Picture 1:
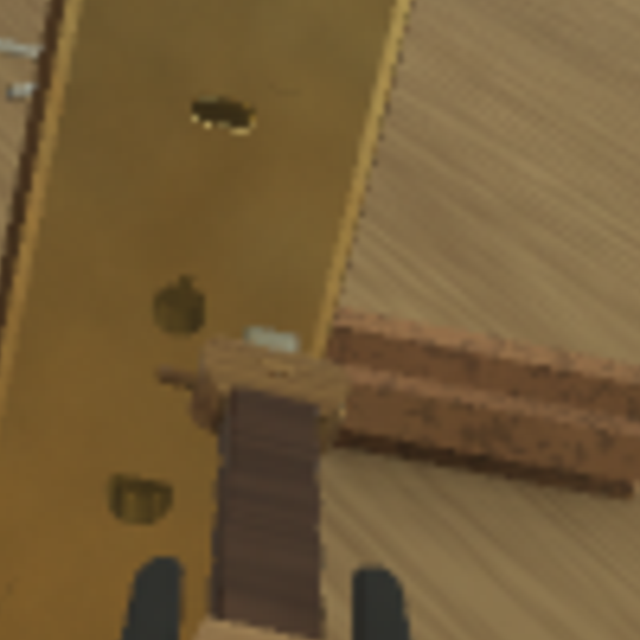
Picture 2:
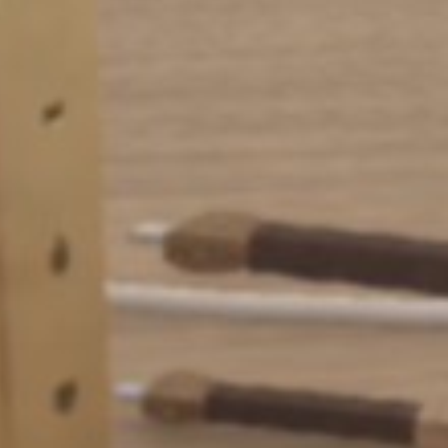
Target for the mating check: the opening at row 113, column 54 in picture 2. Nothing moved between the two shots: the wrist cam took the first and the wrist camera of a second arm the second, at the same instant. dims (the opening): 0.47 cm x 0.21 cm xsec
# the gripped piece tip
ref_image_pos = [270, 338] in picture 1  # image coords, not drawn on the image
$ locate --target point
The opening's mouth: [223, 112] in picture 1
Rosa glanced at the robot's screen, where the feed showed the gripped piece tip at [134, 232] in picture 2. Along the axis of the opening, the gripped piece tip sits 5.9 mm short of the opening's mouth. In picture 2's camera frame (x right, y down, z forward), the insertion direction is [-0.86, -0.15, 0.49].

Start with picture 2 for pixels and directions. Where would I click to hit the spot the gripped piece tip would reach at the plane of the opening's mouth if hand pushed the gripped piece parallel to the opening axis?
[88, 227]
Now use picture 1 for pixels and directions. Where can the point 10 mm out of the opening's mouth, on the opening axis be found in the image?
[218, 153]
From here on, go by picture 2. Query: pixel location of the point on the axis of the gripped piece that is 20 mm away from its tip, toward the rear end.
[301, 251]
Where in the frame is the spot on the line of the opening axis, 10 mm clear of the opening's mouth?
[136, 120]
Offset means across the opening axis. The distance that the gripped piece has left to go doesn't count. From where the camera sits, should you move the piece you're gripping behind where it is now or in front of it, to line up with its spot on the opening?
In front
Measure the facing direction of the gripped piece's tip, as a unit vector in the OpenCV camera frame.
[-0.86, -0.15, 0.49]
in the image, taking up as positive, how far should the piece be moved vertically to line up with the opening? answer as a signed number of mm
+12.1 mm
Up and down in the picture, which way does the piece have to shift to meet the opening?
Up
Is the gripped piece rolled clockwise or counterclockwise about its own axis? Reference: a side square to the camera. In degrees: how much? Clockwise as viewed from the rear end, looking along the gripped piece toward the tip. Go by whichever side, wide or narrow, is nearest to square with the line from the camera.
Unclear from this view: somewhere between 23° clockwise and 28° counterclockwise. I'd look again from closer, or from another side.
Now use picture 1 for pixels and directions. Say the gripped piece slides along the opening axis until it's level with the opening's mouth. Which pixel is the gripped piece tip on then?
[271, 309]
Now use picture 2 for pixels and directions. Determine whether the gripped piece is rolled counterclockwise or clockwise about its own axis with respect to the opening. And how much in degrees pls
Can't tell exactly from this view: somewhere between 15° clockwise and 13° counterclockwise. A closer look or another angle would help.
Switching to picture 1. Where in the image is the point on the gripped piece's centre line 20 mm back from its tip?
[267, 456]
